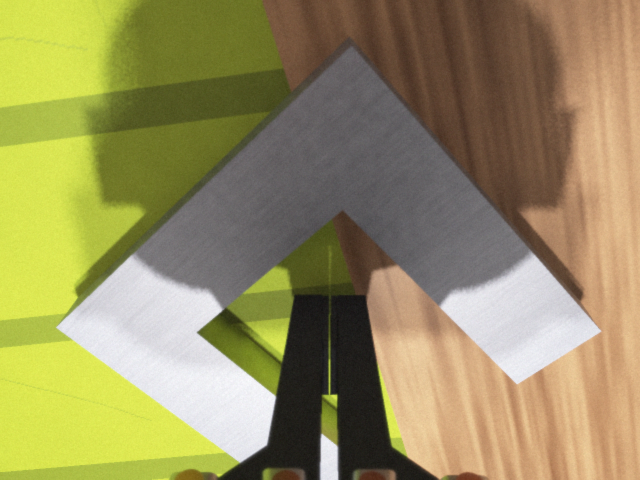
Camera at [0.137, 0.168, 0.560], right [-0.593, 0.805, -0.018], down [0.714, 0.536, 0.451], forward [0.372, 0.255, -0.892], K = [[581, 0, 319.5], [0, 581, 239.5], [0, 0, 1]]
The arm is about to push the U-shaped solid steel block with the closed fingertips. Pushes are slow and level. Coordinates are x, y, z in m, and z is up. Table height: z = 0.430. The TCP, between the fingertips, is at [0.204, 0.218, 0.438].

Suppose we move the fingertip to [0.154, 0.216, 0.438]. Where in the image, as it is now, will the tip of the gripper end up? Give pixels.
[456, 163]

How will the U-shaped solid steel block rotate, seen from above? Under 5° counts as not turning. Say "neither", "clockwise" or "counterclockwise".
counterclockwise
